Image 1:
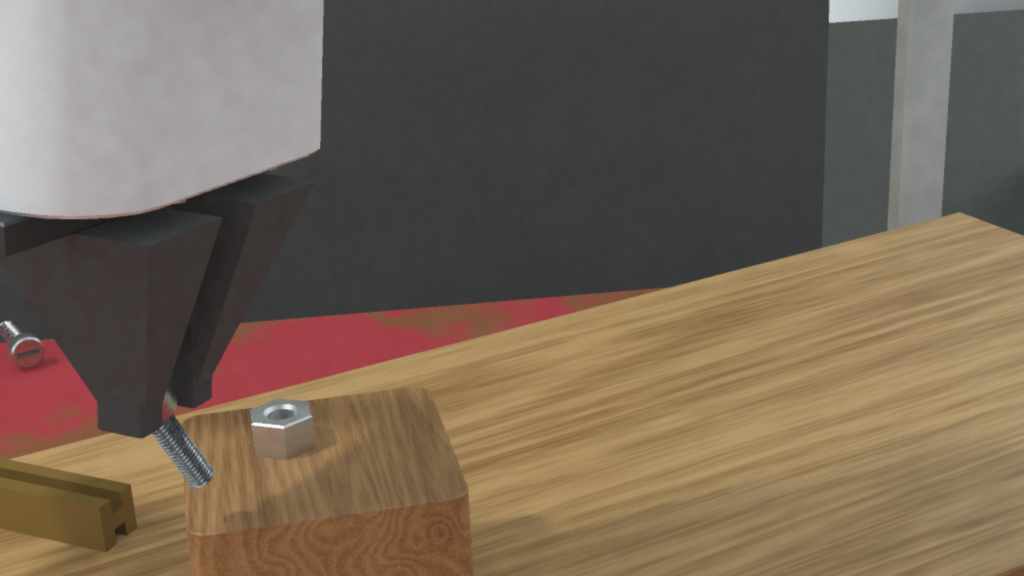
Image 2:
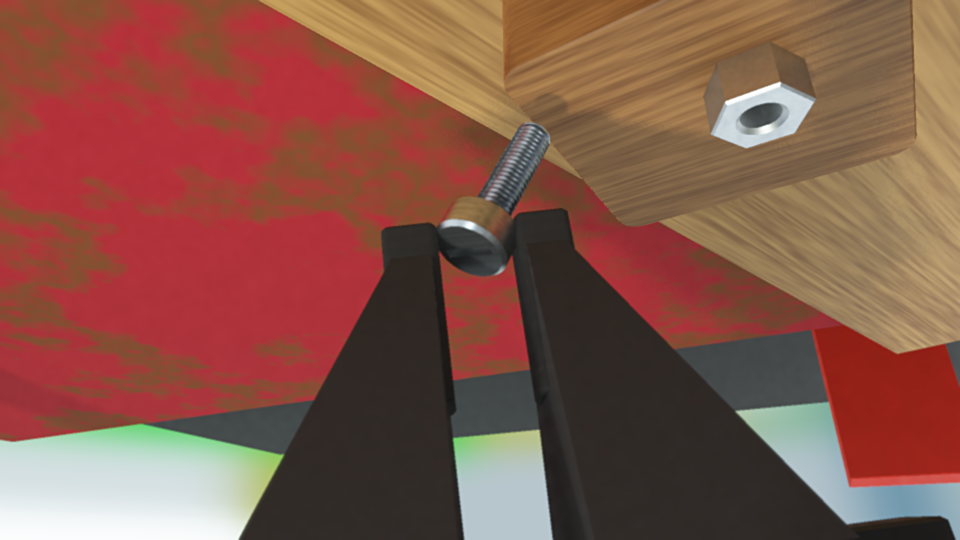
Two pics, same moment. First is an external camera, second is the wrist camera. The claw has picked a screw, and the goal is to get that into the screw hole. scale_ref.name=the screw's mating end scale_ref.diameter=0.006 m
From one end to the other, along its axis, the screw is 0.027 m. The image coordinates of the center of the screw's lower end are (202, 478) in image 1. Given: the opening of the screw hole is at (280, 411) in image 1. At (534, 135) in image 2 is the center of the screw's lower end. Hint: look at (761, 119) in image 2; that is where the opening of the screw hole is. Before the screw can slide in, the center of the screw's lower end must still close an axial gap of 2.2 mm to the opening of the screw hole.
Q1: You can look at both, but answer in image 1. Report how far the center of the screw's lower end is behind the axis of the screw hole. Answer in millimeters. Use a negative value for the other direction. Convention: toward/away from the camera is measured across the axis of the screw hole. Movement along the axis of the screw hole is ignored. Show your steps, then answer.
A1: Image 1: tip at (202, 478), screw hole at (280, 411)
Image 2: tip at (534, 135), screw hole at (761, 119)
Let g be the gap along the axis, d the offset away from image 1's camera, and s the offset to the right in image 1
s ≈ -19.0 mm
In image 1 it looks -12.1 mm out along the axis: 0.9 g + 0.43 d + 0.01 s = -12.1
In image 2 it looks -33.3 mm across the axis (right is positive): 1.0 d + 0.06 s = -33.3
Solving: g = 2.1 mm, d = -32.2 mm
Answer: -32.2
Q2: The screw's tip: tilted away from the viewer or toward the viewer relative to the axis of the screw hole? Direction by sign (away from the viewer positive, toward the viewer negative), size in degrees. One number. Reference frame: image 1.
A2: +14
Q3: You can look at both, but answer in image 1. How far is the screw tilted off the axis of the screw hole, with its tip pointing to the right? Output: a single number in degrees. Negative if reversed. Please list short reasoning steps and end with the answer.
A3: Tip at (202, 478)
10 mm back along its center line: (180, 447)
If it were straight, that would be at (197, 436)
The difference has a component of 17.8 px to the left
At about 4.82 px/mm, that's 17.8 / 4.82 = 3.7 mm
Its rear end leans asin(3.7 / 10) = 22° that way, so its tip points to the right
Answer: +22
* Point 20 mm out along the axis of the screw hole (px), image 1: (272, 334)
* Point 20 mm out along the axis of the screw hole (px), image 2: (787, 224)
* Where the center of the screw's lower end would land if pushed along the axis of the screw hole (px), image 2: (533, 125)
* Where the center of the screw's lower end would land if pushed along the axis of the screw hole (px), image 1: (203, 487)
